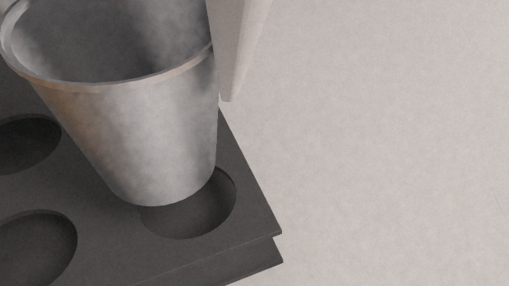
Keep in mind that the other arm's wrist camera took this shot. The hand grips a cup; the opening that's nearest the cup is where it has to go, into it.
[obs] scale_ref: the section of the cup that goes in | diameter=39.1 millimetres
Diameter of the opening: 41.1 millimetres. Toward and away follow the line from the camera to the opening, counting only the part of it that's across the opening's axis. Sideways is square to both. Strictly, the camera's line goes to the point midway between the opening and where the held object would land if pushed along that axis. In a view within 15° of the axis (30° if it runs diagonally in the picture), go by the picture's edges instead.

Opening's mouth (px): (187,197)
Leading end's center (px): (161,162)
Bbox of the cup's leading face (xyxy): [104, 124, 215, 206]
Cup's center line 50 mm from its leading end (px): (125,43)
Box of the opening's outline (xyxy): [137, 162, 236, 239]
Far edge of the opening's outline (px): (176,164)
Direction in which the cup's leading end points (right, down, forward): [-0.04, 0.64, 0.77]
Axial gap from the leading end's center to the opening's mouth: 28.6 mm
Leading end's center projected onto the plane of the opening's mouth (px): (176,209)
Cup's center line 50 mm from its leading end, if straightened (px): (120,41)

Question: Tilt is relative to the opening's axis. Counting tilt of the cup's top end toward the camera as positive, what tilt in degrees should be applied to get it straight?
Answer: -2°

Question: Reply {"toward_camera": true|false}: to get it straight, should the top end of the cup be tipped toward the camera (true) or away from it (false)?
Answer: {"toward_camera": false}

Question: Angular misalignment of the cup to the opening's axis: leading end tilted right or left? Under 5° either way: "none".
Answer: none

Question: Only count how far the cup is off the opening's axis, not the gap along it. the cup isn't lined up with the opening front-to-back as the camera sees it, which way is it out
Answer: forward, toward the camera

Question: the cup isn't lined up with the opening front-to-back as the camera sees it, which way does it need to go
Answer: back, away from the camera
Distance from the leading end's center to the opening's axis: 6.8 mm
